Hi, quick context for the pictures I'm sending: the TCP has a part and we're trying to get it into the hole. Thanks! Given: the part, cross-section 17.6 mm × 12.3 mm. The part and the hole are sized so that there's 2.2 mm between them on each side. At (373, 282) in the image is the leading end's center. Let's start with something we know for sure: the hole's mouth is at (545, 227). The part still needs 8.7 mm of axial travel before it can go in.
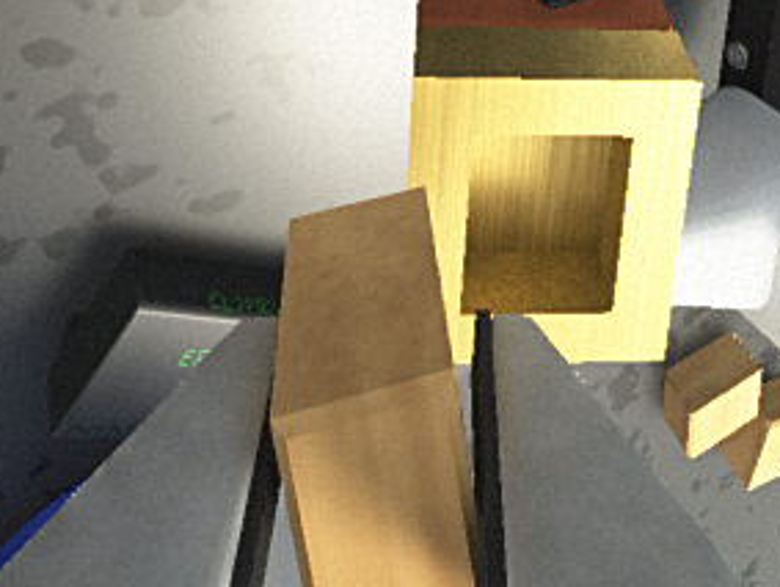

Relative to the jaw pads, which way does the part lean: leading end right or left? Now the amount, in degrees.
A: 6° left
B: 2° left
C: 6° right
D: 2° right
A
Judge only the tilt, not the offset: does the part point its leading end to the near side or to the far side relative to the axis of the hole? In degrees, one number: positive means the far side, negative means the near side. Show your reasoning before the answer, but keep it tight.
Leading end at (373, 282)
20 mm back along its center line: (381, 471)
If it were straight, that would be at (352, 503)
The difference has a component of 25.3 px to the near side
At about 10.92 px/mm, that's 25.3 / 10.92 = 2.3 mm
Its back end leans asin(2.3 / 20) = 7° that way, so its leading end points to the far side
Answer: 7
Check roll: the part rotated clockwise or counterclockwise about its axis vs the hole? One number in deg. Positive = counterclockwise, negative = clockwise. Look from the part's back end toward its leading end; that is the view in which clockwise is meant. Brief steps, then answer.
Across its leading end, its midline runs from (316, 296) to (428, 267)
Matched to the hole, that would run from (316, 286) to (429, 277)
So it's rolled about 11° counterclockwise
Answer: 11
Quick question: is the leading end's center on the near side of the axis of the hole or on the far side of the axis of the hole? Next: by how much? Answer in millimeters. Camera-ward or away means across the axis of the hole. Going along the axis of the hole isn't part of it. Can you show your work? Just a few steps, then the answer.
Leading end at (373, 282), hole at (545, 227)
Gap along the axis ≈ 8.7 mm
Pushed straight in, it lands at (379, 215)
Its miss has a component of 24.9 px to the near side
Scale that way ≈ 8.19 px/mm
Offset = 24.9 / 8.19 = 3.0 mm
Answer: near side, 3.0 mm
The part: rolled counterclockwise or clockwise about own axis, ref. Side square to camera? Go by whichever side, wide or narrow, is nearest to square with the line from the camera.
counterclockwise
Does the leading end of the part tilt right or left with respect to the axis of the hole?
left
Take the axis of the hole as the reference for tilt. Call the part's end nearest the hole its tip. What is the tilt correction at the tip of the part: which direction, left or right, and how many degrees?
Right, 6°
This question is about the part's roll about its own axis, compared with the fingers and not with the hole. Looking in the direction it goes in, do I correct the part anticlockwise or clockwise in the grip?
clockwise
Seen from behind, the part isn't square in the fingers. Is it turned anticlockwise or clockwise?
anticlockwise
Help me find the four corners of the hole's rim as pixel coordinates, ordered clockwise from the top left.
(472, 134), (634, 135), (613, 313), (459, 315)
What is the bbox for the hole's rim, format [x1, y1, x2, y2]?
[459, 134, 634, 315]
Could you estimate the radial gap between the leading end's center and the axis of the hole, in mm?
17.4 mm
